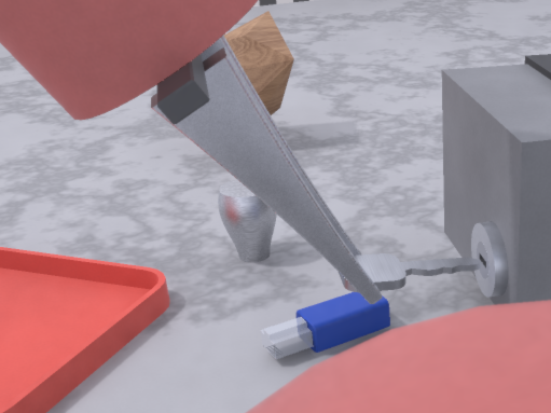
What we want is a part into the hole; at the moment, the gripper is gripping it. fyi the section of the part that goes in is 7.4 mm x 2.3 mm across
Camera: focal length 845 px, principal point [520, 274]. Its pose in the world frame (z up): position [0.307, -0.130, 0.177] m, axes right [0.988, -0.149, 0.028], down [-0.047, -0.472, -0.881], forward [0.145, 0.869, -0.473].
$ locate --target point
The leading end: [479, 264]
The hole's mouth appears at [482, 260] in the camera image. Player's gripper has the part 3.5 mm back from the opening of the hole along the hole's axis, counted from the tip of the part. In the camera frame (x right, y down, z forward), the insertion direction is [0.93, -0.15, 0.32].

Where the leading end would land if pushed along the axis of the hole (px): [489, 262]
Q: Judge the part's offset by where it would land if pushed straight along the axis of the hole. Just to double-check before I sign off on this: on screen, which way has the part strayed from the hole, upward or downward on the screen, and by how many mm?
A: Downward, 1.2 mm
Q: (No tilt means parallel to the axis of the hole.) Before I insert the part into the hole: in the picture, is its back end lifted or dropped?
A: Lifted
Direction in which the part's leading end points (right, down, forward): [0.93, -0.08, 0.36]
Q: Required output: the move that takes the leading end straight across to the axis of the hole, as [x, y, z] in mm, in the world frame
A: [-1.5, 7.1, -2.6]
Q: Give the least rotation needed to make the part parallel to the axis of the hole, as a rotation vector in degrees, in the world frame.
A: [1, -4, 0]
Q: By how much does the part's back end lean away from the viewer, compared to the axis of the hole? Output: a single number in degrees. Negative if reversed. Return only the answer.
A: -2
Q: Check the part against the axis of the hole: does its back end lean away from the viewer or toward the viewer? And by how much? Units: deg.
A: Toward, 2°
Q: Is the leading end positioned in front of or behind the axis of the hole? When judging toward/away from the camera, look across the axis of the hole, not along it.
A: In front
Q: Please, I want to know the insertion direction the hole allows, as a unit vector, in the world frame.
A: [0.98, 0.21, 0.00]
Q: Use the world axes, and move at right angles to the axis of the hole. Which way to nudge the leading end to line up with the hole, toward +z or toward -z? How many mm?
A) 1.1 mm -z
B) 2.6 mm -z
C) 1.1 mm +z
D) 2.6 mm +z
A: B
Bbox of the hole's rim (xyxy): [479, 252, 486, 268]
